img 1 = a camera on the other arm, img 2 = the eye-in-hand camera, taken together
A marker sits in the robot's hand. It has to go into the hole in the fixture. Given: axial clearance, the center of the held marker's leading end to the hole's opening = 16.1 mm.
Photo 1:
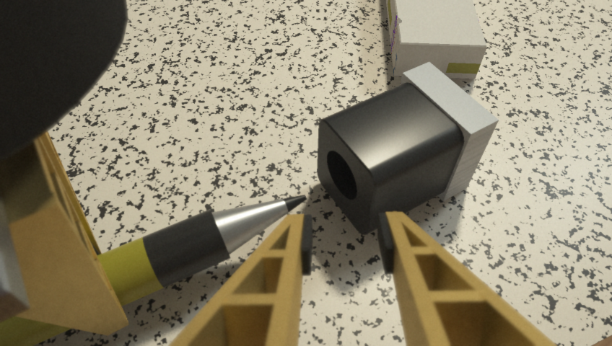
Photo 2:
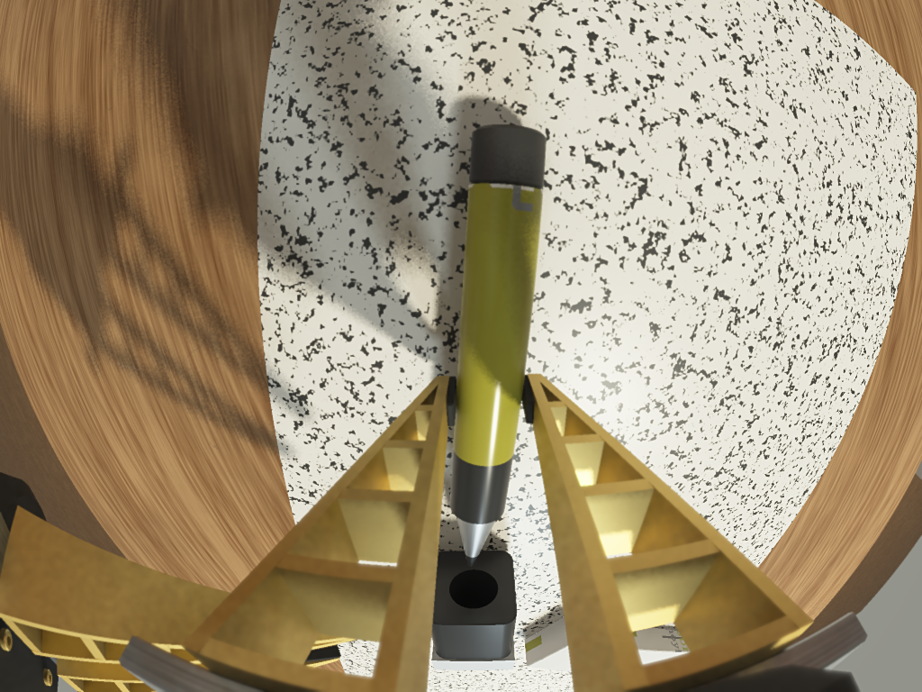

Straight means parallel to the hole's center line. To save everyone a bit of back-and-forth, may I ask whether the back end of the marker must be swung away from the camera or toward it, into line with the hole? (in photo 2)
Toward

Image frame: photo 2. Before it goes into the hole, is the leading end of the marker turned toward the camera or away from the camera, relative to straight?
toward

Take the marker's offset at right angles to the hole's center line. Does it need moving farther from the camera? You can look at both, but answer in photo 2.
No.

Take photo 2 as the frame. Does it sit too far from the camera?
Yes.

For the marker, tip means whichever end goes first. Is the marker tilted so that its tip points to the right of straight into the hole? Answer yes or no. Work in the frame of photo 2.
no

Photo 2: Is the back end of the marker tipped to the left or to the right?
right
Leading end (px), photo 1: x=305, y=197
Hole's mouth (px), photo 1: x=341, y=175
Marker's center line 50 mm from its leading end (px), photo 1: x=172, y=254
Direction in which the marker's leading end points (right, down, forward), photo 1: [0.90, -0.38, 0.23]
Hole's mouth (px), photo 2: x=473, y=588
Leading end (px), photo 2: x=470, y=565
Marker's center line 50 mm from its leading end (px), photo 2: x=481, y=464
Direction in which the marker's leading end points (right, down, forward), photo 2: [-0.06, 0.94, 0.32]
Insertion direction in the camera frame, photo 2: [0.04, 0.92, 0.38]
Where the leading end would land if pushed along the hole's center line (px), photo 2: x=471, y=586
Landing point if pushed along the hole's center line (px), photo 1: x=342, y=178
